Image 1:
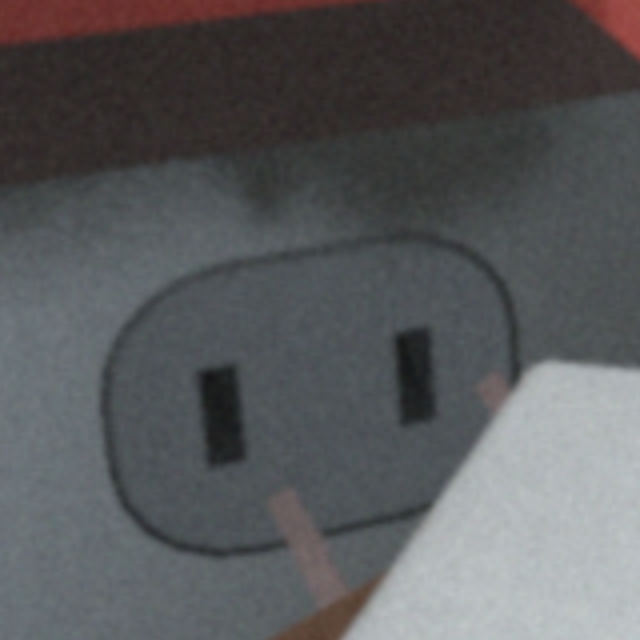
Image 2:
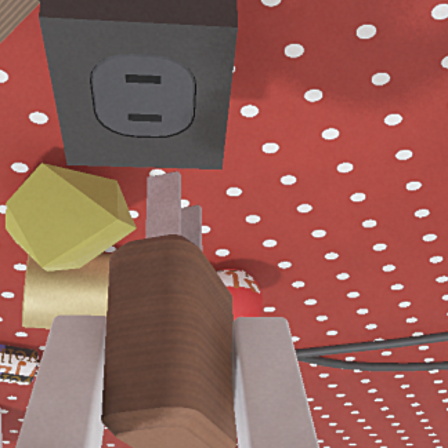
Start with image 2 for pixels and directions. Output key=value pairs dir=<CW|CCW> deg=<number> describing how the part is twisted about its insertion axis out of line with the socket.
dir=CCW deg=20.5

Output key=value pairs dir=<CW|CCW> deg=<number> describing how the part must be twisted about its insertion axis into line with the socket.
dir=CW deg=20.5

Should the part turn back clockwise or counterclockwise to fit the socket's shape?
clockwise

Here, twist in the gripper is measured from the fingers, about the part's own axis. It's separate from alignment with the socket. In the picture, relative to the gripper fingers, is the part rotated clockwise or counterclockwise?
It's rotated counterclockwise.

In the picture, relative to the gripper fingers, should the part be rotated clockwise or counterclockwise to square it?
It should be rotated clockwise.

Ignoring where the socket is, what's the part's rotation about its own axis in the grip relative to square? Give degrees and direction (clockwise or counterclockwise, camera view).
20.5° counterclockwise

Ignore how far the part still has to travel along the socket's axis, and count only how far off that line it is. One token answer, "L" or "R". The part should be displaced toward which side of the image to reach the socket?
L

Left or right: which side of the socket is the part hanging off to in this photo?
right
